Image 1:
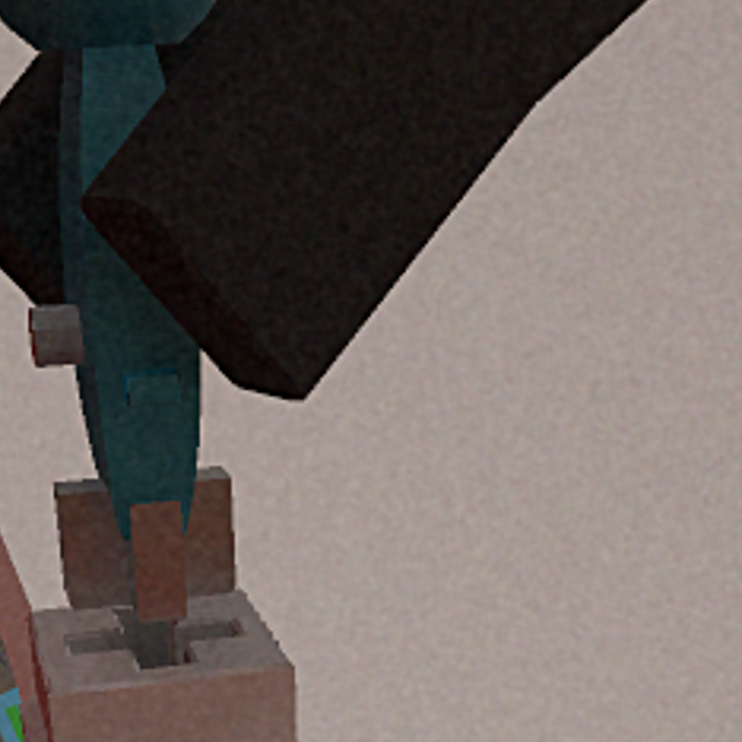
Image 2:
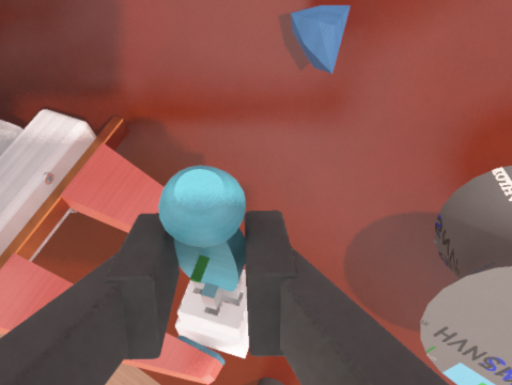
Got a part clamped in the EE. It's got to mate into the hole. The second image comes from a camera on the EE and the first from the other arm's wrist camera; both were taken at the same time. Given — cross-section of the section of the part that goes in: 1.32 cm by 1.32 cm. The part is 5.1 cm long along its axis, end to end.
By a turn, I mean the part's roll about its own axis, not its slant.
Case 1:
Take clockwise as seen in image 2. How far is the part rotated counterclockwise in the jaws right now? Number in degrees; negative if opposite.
-19
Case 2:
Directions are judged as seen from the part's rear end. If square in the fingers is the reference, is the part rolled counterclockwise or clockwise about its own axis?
Clockwise
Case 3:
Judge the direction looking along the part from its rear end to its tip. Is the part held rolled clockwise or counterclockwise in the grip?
Clockwise
